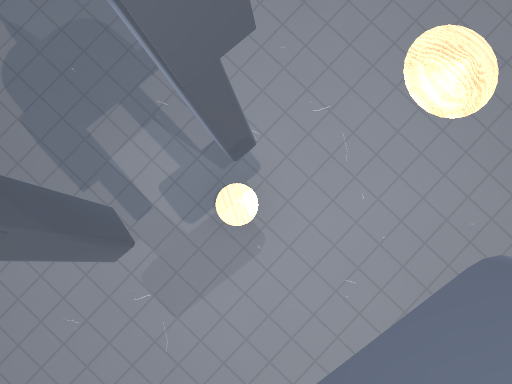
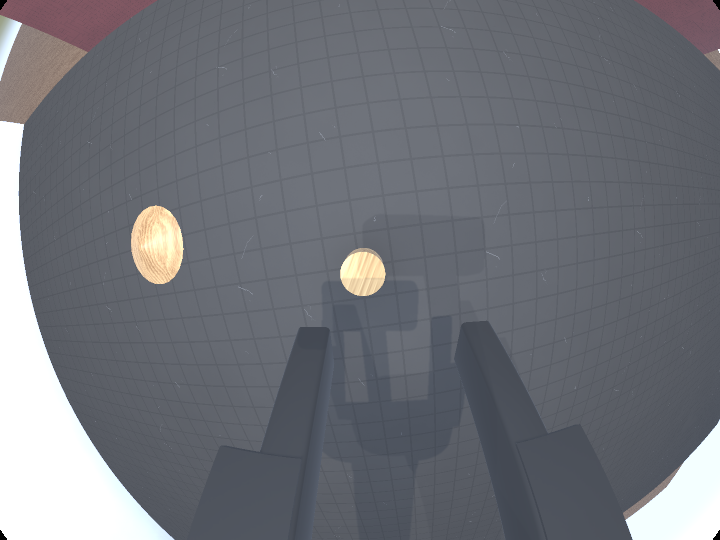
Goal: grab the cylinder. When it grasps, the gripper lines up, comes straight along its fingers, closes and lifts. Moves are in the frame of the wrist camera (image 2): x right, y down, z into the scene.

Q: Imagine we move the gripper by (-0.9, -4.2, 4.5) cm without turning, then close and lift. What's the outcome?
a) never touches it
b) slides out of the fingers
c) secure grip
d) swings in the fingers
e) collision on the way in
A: c
